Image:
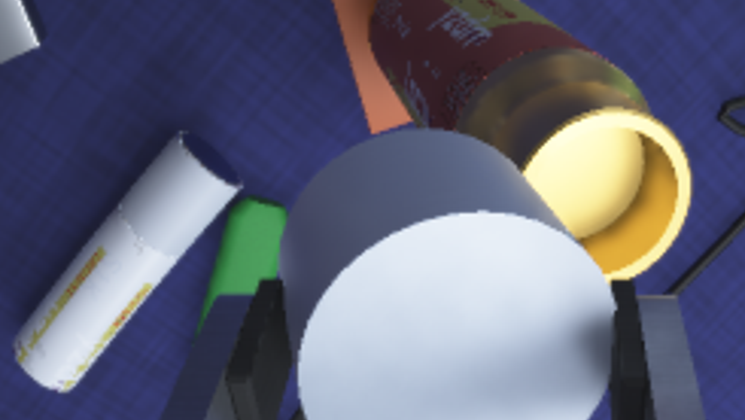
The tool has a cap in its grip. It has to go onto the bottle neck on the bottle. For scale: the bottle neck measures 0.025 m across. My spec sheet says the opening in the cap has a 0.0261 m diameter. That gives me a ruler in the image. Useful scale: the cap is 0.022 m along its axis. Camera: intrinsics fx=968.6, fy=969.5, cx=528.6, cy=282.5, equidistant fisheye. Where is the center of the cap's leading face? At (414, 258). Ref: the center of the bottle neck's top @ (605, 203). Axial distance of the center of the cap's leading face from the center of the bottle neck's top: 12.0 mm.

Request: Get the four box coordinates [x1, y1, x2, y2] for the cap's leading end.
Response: [278, 128, 543, 373]
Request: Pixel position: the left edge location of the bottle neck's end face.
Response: (514, 215)
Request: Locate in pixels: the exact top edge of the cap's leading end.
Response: (407, 128)
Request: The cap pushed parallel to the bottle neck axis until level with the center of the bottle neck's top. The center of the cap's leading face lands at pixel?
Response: (394, 214)
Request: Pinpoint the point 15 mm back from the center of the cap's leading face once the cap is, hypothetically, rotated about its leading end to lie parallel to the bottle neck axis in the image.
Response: (446, 326)
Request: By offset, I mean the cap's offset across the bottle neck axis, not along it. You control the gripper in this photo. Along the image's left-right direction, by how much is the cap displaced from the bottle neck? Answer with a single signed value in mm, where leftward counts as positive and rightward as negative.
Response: +27 mm
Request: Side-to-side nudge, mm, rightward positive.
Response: 27 mm
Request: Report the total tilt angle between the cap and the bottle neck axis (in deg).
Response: 0
